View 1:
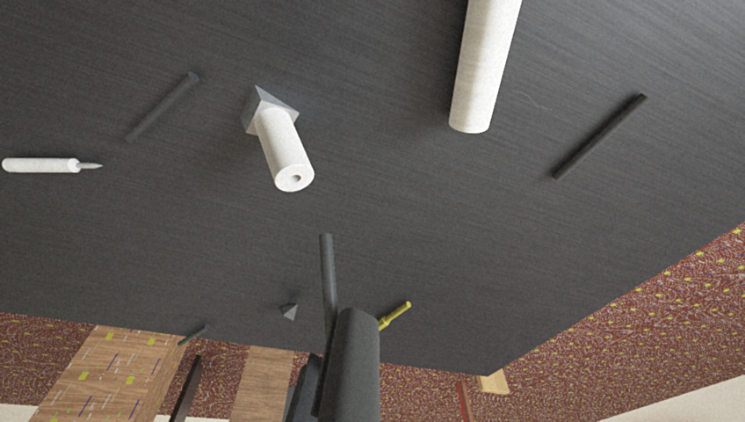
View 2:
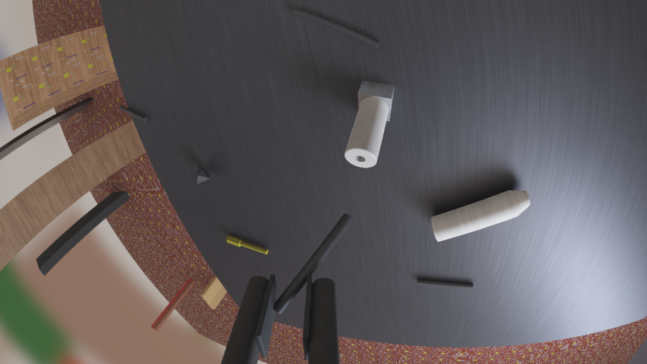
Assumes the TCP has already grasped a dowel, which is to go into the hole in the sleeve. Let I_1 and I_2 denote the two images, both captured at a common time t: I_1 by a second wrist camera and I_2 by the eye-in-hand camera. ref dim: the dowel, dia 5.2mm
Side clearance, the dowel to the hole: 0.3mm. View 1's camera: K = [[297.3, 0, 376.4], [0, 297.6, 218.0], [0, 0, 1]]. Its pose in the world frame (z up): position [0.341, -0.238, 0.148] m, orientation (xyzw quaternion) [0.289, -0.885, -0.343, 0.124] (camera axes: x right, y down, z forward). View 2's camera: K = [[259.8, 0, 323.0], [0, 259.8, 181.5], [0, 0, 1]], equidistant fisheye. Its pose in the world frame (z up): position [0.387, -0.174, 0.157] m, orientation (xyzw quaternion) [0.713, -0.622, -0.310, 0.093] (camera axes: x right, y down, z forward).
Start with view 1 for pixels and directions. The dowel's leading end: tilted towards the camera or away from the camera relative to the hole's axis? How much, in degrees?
9° towards
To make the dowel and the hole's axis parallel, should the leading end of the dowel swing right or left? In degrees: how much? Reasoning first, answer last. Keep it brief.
Leading end at [325, 235]
30 mm back along its center line: [331, 313]
If it were straight, that would be at [353, 304]
The difference has a component of 24.4 px left
At about 2.83 px/mm, that's 24.4 / 2.83 = 8.6 mm
Its back end leans asin(8.6 / 30) = 17° that way, so its leading end points right
So: 17° left
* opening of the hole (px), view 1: [295, 178]
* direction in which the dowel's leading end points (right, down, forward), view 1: [-0.13, -0.93, 0.34]
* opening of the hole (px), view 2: [360, 158]
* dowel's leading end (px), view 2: [348, 216]
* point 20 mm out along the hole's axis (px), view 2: [350, 192]
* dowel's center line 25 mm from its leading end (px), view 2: [317, 258]
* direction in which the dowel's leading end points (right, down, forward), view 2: [0.58, -0.69, 0.43]
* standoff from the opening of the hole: 31.9 mm
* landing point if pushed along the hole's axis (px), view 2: [363, 161]
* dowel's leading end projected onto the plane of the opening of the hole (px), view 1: [301, 176]
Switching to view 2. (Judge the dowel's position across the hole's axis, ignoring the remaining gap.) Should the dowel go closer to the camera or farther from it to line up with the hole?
Closer
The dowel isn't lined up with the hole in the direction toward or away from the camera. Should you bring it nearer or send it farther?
Nearer
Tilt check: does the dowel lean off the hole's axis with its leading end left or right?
right
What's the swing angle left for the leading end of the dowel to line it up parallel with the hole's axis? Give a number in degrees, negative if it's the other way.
+18
